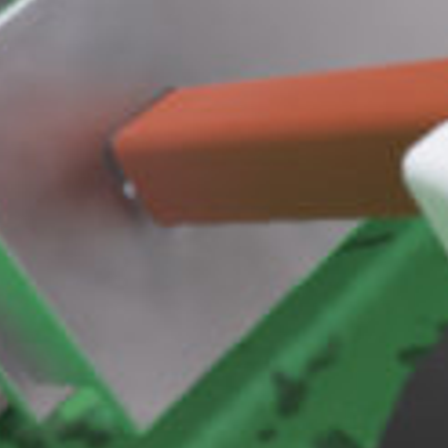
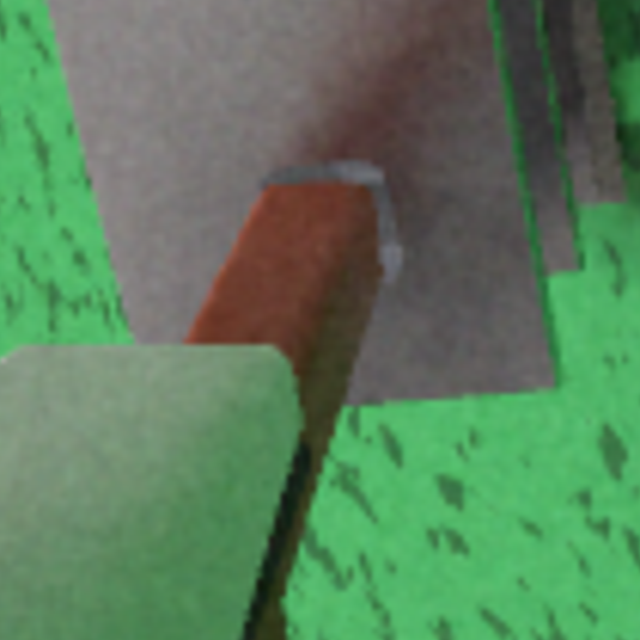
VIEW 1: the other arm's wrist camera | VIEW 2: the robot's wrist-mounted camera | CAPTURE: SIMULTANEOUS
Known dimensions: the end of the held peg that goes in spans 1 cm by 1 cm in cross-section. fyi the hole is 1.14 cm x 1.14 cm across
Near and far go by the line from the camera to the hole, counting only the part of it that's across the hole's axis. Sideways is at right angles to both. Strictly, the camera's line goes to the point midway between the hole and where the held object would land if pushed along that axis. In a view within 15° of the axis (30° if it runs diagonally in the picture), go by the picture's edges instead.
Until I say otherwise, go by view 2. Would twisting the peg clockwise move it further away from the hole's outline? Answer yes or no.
Yes
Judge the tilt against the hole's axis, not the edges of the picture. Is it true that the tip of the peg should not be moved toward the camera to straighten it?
No
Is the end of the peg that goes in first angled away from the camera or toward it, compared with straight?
away
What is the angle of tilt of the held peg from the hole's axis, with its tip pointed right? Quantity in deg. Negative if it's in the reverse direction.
-1
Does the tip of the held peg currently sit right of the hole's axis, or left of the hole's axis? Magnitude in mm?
left, 0.3 mm
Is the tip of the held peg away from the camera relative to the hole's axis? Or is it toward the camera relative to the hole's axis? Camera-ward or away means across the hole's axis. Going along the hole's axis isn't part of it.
away
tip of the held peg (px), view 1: [171, 157]
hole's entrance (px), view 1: [176, 160]
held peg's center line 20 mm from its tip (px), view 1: [299, 147]
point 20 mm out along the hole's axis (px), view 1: [285, 148]
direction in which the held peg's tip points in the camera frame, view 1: [-0.66, 0.17, 0.73]
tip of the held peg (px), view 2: [320, 238]
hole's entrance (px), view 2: [329, 227]
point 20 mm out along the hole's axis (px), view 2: [275, 346]
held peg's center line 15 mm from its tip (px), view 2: [290, 312]
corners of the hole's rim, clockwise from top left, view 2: [250, 170], [382, 157], [408, 282], [279, 293]
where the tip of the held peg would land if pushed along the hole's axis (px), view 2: [322, 234]
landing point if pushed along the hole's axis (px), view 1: [167, 157]
